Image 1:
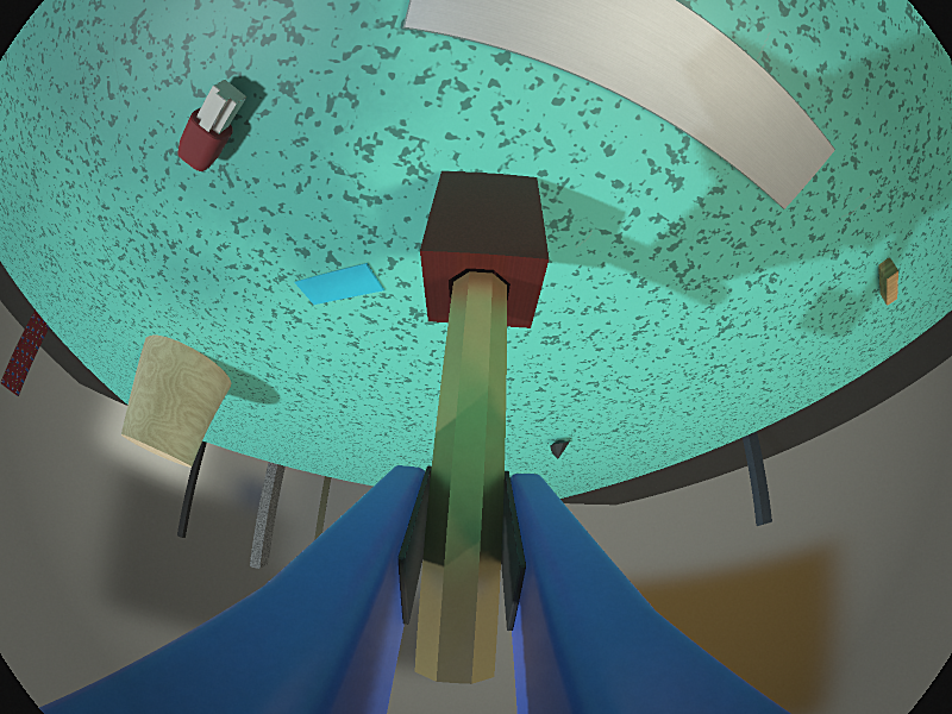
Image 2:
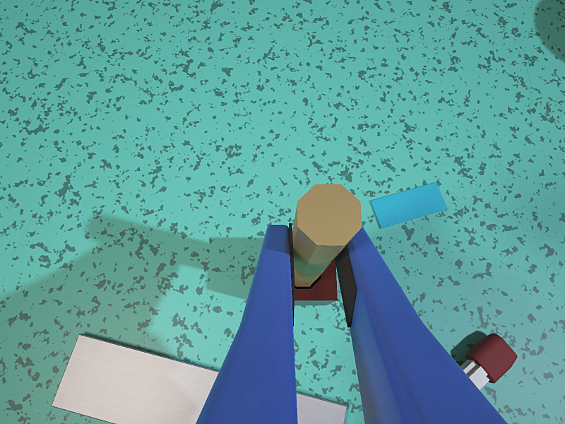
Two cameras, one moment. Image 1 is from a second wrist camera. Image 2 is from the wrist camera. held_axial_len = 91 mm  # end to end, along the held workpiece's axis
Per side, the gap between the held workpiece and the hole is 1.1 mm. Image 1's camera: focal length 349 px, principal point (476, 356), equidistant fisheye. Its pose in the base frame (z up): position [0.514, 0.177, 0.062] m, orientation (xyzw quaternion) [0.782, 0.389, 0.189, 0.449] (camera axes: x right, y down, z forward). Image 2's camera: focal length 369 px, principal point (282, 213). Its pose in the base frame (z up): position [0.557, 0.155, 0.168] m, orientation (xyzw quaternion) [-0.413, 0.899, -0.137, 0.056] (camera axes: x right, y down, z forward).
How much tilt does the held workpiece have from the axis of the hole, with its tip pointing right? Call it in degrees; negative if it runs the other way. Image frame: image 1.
0
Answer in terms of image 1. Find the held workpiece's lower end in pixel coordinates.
(479, 291)
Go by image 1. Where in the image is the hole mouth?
(478, 290)
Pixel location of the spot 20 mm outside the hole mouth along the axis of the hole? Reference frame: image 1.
(474, 351)
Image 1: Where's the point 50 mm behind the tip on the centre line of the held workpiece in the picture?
(467, 474)
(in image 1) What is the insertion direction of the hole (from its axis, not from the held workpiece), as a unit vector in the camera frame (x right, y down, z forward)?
[0.05, -0.85, 0.52]
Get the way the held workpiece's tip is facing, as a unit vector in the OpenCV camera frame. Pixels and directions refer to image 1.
[0.06, -0.85, 0.53]
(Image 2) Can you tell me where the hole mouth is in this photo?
(303, 270)
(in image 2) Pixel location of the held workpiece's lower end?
(302, 270)
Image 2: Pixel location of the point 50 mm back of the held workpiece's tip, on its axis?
(312, 249)
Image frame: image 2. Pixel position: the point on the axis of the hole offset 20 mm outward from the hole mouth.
(306, 263)
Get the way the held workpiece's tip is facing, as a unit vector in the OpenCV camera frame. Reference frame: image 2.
[-0.01, 0.29, 0.96]
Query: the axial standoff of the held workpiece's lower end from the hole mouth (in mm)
0.2 mm
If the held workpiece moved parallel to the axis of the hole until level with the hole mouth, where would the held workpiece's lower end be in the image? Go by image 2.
(302, 270)
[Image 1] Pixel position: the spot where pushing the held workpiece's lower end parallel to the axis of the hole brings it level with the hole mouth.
(479, 290)
